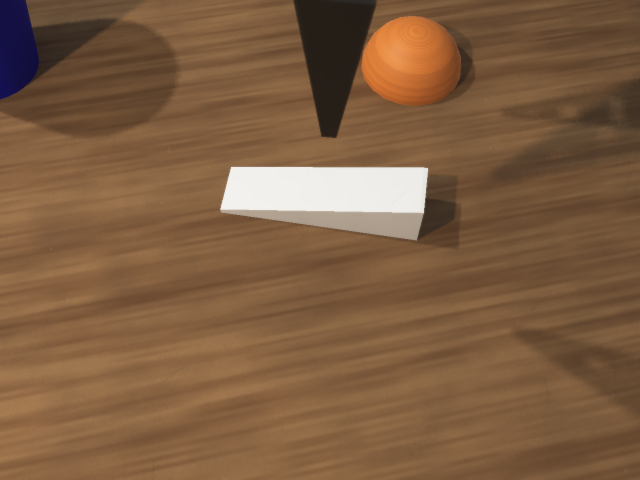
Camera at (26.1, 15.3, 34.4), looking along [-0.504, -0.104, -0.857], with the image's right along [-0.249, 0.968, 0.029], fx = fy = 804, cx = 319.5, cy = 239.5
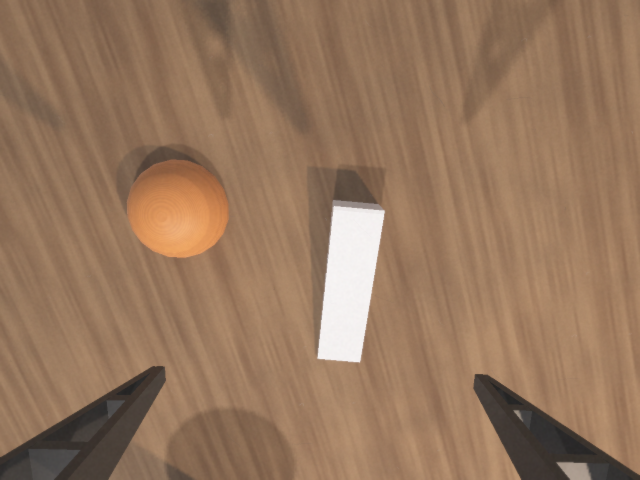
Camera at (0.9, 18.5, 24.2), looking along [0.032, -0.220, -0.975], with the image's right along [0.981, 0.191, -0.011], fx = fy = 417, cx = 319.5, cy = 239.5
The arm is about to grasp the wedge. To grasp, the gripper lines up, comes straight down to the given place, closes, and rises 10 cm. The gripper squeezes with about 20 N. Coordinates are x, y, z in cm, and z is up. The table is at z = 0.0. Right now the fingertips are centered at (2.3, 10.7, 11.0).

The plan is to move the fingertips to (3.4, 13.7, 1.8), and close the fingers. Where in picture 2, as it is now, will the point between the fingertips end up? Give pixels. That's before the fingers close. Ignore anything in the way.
(352, 242)

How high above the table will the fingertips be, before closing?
1.8 cm

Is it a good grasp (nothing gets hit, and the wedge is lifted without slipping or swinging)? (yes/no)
yes
